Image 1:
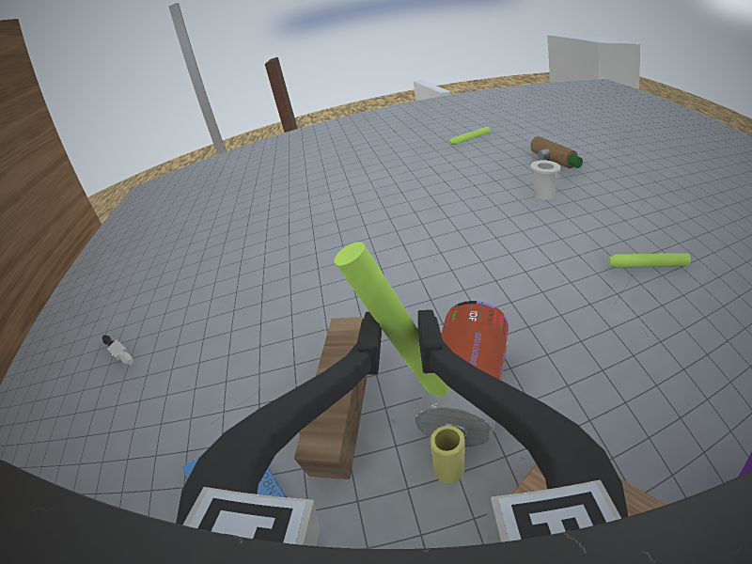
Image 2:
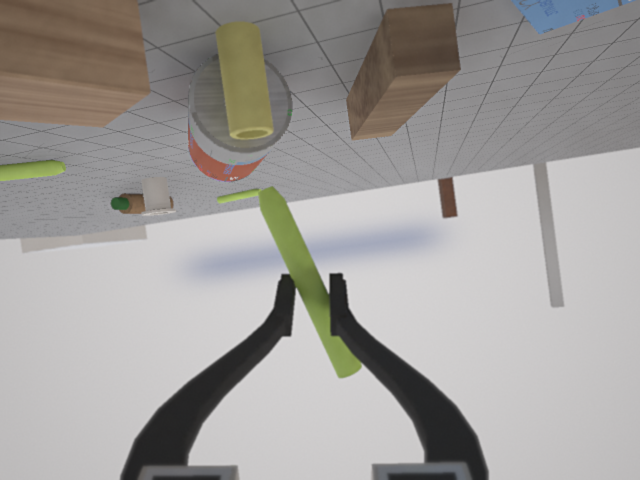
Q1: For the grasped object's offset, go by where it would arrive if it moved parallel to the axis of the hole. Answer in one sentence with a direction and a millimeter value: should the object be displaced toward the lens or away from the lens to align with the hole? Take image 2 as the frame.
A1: It should be displaced 11.9 mm toward the lens.
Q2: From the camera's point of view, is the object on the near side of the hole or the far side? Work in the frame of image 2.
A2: The far side.
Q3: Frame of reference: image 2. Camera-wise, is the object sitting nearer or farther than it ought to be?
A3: farther
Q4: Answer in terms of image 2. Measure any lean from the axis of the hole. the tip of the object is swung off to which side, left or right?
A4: left
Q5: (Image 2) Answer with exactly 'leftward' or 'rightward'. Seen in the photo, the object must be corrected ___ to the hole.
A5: leftward
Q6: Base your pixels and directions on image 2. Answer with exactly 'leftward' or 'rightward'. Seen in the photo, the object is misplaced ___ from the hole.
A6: rightward
